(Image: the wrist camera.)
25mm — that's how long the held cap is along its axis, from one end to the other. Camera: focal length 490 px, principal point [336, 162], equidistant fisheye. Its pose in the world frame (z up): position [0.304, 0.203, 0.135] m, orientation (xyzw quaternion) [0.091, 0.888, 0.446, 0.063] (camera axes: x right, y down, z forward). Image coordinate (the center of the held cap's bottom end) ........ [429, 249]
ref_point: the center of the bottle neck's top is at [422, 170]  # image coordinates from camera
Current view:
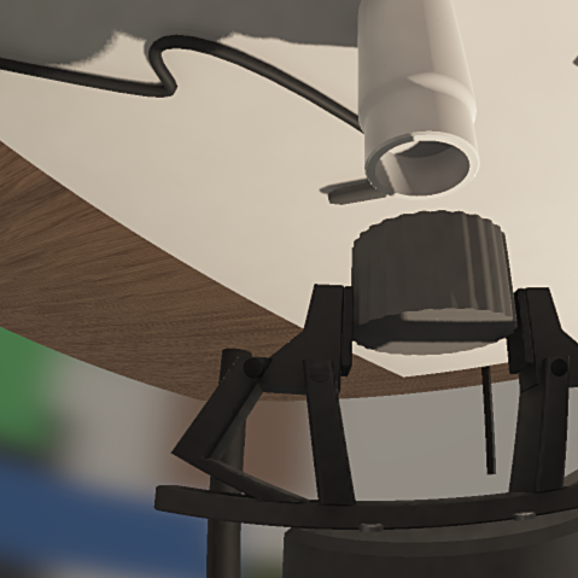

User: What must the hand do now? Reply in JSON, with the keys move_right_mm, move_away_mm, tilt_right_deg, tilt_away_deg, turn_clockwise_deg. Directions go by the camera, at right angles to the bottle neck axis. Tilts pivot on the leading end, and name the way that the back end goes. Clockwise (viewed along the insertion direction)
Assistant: {"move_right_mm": -0.1, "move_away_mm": 0.4, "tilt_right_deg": 0, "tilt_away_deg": 0, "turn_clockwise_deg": 0}
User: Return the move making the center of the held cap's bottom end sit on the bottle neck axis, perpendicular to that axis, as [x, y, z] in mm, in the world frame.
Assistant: [0.1, 0.4, 0.0]
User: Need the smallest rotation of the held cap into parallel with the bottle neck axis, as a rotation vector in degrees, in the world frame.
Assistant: [0, 0, 0]
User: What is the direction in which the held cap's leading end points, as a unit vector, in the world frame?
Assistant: [0.00, 0.00, -1.00]
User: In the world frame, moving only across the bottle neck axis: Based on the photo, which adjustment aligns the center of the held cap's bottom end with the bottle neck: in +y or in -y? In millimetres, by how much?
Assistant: +y, 0.4 mm
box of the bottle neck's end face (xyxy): [367, 134, 477, 200]
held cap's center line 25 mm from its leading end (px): [433, 335]
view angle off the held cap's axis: 64 deg
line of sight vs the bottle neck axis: 55 deg
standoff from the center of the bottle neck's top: 27.5 mm
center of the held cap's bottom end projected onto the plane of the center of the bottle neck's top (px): [422, 169]
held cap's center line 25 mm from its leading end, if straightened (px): [434, 334]
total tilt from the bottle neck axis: 0 deg
